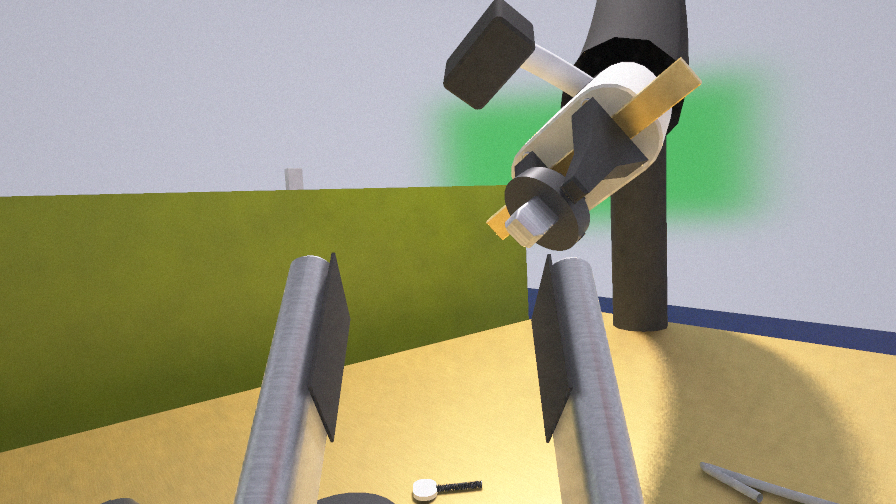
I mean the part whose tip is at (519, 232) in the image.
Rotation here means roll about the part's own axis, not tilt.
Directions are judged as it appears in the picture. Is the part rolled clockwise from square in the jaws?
no
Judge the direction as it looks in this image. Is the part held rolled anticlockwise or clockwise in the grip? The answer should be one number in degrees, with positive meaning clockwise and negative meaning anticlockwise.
-6
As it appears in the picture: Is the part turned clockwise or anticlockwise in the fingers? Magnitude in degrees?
anticlockwise, 6°
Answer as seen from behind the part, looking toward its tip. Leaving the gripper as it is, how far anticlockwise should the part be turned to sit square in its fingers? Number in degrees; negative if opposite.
6
